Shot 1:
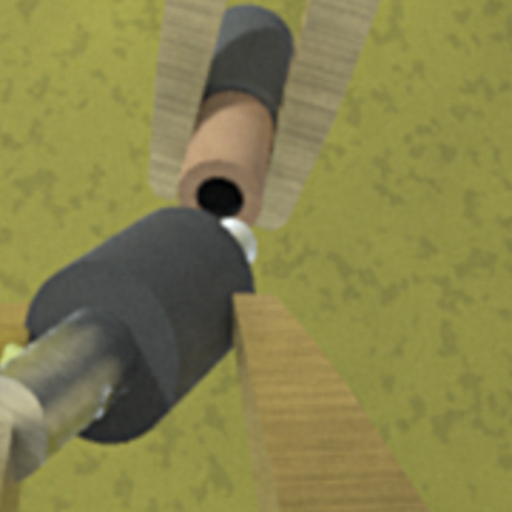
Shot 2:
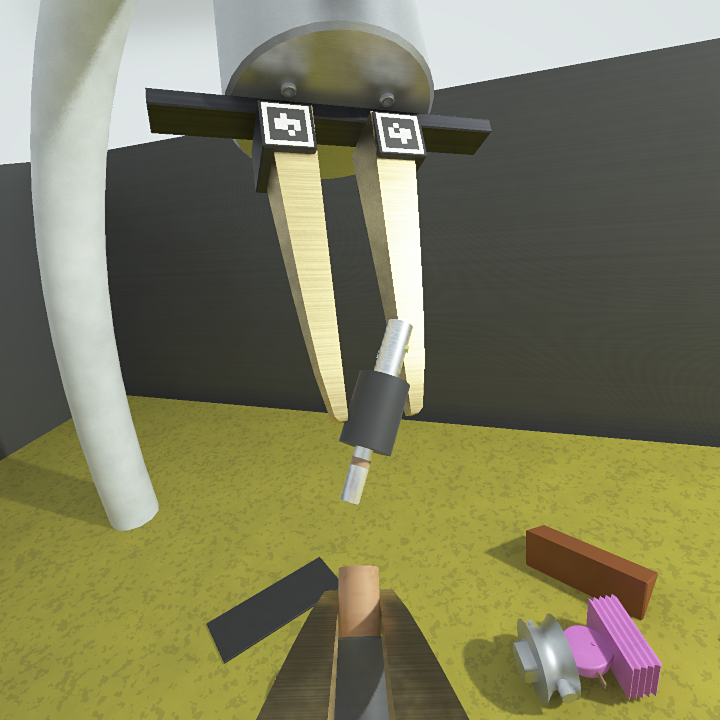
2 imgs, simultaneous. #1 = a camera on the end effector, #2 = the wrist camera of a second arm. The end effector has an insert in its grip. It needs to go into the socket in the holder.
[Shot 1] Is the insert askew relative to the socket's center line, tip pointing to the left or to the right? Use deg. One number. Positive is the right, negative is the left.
+17

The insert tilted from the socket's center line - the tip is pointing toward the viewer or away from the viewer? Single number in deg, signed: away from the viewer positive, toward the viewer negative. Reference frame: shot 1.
+17

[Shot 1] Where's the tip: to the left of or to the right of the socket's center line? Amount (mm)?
right, 2.8 mm

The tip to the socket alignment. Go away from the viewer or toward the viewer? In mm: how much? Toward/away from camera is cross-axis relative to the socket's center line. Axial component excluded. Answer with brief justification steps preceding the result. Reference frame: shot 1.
Shot 1: tip at (234, 244), socket at (219, 198)
Shot 2: tip at (349, 501), socket at (358, 568)
Let g be the gap along the axis, d the offset away from shot 1's camera, and s the offset to the right in shot 1
s ≈ 2.8 mm
In shot 1 it looks 4.6 mm out along the axis: 0.57 g + 0.82 d - 0.01 s = 4.6
In shot 2 it looks 17.7 mm out along the axis: 0.99 g - 0.12 d + 0.01 s = 17.7
Solving: g = 17.1 mm, d = -6.2 mm
So: away, 6.2 mm

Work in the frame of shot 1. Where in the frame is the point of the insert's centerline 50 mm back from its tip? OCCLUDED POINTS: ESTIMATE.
(38, 401)

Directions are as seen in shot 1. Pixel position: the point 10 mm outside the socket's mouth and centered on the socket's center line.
(210, 246)

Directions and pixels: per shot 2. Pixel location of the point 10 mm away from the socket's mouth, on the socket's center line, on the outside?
(357, 531)

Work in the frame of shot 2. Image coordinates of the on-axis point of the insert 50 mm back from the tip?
(395, 342)

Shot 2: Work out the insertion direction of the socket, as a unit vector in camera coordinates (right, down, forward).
[0.02, 0.87, -0.50]

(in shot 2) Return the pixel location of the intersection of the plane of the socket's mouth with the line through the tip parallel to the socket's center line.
(349, 565)

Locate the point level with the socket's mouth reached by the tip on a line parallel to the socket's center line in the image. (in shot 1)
(248, 162)

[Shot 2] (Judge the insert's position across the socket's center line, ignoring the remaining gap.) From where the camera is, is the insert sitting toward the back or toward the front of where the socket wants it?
front

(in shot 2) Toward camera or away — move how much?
6.3 mm away from the camera.
